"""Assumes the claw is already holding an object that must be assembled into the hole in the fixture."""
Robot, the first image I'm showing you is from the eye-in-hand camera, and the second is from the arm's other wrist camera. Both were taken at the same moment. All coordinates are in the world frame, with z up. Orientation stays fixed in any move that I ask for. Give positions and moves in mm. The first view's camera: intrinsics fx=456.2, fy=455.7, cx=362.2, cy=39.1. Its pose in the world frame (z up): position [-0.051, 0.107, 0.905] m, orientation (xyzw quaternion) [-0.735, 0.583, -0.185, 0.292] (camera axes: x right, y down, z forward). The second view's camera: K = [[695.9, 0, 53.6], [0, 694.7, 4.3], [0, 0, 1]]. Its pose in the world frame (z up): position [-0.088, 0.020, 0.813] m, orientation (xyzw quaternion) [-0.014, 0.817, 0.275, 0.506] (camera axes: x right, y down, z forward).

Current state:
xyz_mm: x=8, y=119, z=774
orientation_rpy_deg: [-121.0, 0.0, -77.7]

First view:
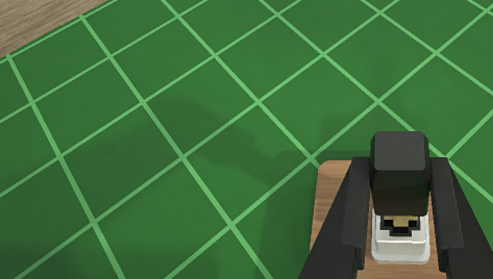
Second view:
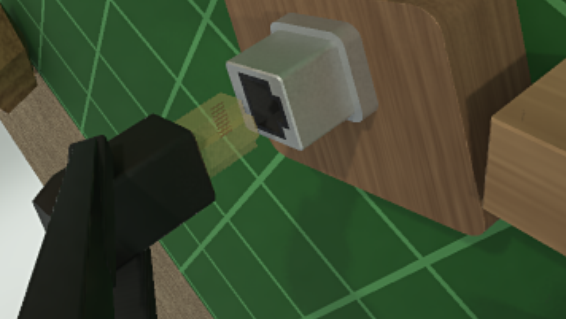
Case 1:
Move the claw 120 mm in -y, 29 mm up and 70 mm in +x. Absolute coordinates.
x=78, y=-1, z=803
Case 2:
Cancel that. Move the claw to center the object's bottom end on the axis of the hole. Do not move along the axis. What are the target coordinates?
x=8, y=119, z=774
